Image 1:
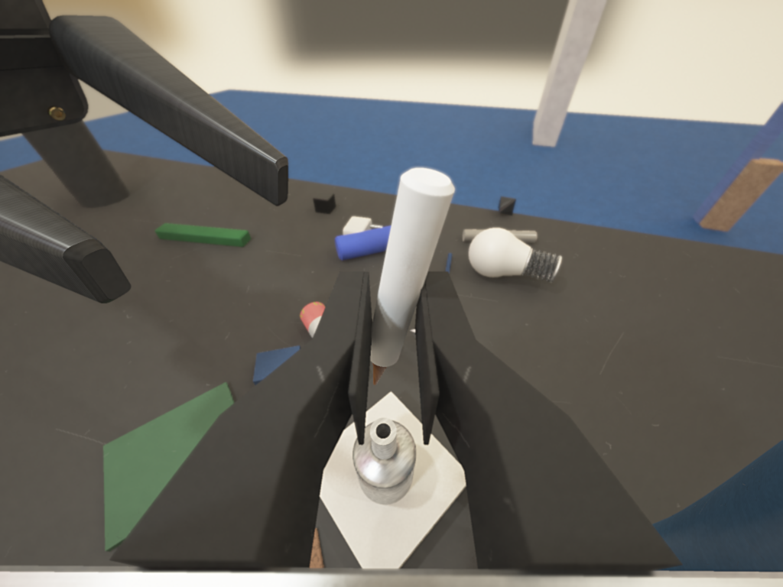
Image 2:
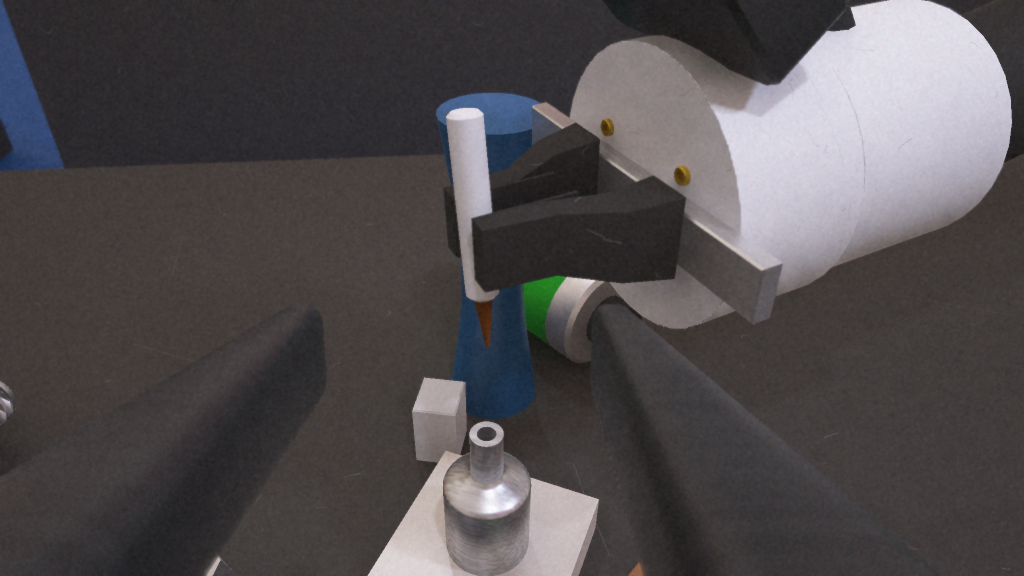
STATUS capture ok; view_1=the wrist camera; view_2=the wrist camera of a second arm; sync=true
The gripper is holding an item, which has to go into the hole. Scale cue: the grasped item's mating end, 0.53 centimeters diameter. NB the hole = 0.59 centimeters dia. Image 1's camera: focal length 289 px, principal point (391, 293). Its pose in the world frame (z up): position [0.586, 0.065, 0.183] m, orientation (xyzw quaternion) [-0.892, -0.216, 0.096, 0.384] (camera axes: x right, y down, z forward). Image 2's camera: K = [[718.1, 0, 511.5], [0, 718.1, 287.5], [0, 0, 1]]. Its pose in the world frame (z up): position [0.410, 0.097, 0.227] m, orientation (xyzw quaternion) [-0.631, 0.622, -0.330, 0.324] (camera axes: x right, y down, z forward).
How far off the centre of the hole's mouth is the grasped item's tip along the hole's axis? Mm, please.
35.3 mm
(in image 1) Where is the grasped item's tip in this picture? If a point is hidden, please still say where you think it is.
(374, 383)
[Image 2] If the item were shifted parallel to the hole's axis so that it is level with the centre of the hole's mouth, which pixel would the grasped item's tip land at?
(488, 437)
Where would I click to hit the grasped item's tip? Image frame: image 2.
(487, 346)
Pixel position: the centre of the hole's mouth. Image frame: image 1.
(383, 430)
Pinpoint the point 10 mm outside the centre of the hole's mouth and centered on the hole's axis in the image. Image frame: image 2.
(486, 409)
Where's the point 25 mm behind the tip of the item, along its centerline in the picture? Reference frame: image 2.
(479, 261)
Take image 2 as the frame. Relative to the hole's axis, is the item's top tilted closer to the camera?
no
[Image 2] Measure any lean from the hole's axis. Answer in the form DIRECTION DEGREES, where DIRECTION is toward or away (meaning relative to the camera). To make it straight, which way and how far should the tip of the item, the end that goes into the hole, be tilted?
away 9
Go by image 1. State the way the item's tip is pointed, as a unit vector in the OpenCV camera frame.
[-0.17, 0.72, 0.67]
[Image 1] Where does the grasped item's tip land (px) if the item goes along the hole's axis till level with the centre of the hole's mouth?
(378, 430)
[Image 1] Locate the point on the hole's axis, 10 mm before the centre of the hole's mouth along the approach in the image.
(382, 419)
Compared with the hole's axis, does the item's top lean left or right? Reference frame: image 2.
left
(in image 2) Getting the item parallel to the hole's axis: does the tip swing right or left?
left
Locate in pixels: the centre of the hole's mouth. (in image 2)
(486, 433)
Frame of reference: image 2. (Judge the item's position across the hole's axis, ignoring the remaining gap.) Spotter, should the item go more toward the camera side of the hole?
No
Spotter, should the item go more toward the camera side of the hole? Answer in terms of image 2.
No
